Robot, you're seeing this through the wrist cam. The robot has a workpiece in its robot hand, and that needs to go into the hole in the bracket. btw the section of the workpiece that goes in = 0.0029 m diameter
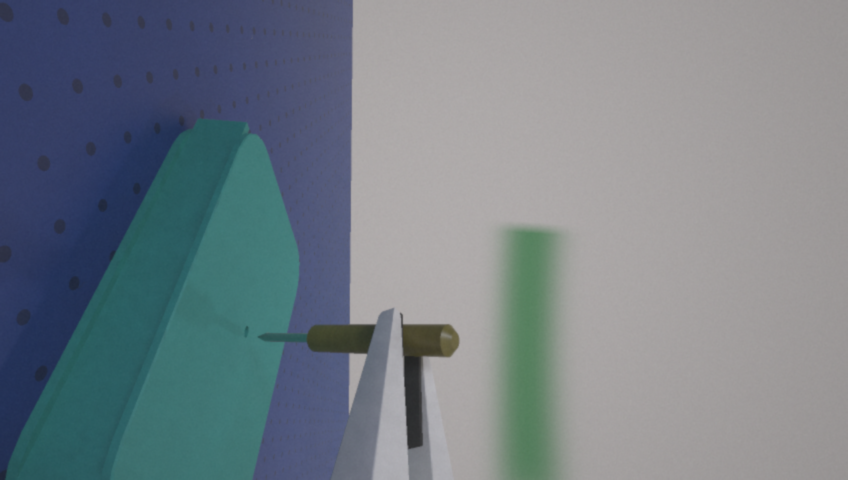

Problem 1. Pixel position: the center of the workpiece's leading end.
(257, 337)
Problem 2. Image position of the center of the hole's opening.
(246, 331)
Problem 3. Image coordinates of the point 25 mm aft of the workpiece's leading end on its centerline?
(309, 338)
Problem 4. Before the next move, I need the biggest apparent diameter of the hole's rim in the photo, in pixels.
12
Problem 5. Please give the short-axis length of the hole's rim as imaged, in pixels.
4
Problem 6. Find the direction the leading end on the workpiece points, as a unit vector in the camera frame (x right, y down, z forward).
[-0.85, 0.11, 0.52]
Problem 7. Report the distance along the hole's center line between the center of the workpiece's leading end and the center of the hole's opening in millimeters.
4.1 mm
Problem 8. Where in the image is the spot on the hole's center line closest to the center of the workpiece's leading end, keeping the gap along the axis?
(258, 332)
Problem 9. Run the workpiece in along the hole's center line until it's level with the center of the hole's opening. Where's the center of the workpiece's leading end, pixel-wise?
(245, 336)
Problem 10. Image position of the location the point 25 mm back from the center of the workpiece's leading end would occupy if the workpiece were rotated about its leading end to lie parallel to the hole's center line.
(330, 341)
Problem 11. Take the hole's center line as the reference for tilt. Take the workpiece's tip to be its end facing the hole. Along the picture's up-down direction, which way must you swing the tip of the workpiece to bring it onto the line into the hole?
Upward
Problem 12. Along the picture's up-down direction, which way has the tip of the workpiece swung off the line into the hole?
Downward
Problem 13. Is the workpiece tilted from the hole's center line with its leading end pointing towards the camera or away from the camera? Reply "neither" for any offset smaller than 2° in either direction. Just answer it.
away
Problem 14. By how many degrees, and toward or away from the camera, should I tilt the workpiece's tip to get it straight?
34 degrees, toward the camera.
